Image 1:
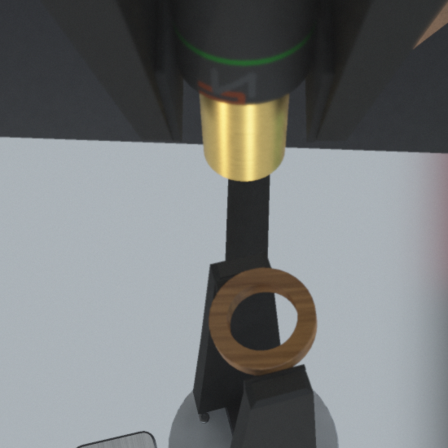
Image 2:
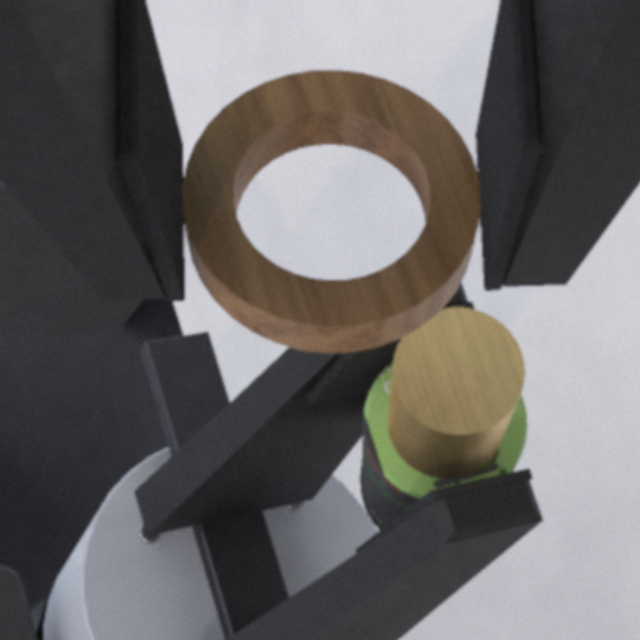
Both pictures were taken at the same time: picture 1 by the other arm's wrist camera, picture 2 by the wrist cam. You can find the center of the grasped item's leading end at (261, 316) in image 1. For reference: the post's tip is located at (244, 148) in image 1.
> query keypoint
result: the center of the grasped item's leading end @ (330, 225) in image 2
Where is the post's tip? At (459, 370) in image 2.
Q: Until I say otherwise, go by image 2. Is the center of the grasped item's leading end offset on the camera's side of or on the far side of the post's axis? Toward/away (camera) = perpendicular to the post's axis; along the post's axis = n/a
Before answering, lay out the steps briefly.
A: Image 2: leading end at (330, 225), post at (459, 370)
Image 1: leading end at (261, 316), post at (244, 148)
Let g be the gap along the axis, d the offset away from image 2's camera, and s the offset to the right in image 2
s ≈ -17.7 mm
In image 2 it looks 11.7 mm out along the axis: 0.3 g + 0.94 d + 0.13 s = 11.7
In image 1 it looks 47.6 mm out along the axis: 0.64 g - 0.31 d - 0.71 s = 47.6
Solving: g = 53.7 mm, d = -2.2 mm
Final answer: Camera's side

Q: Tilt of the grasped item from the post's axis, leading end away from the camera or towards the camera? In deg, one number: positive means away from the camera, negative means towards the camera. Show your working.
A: If it were straight, the grasped item would be seen about 23° from end-on
It's seen about 32° from end-on
Its back end leans 32 - 23 = 9° away from the camera, so its leading end points towards the camera
Final answer: -9

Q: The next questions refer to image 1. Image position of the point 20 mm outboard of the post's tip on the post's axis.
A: (244, 198)

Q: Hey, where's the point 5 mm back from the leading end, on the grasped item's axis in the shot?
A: (263, 322)

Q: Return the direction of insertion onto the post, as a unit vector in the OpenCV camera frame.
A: [0.00, -0.55, -0.83]

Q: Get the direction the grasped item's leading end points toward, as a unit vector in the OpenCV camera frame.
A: [-0.14, -0.48, -0.86]

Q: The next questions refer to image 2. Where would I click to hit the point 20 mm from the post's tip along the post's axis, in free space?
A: (470, 325)

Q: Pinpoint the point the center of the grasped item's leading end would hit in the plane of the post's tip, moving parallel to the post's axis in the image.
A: (335, 372)

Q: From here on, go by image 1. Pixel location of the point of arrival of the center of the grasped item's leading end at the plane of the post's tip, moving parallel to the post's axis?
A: (266, 208)

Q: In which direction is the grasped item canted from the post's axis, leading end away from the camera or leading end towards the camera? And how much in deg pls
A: Towards, 5°
